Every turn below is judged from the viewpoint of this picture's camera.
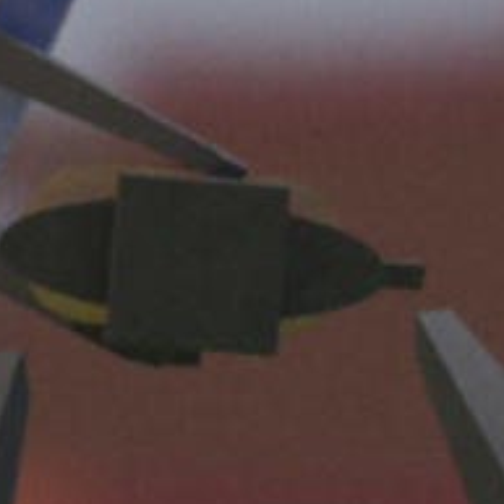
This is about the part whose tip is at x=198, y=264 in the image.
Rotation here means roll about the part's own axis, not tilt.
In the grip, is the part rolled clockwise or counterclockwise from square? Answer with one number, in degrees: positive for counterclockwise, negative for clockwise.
+19
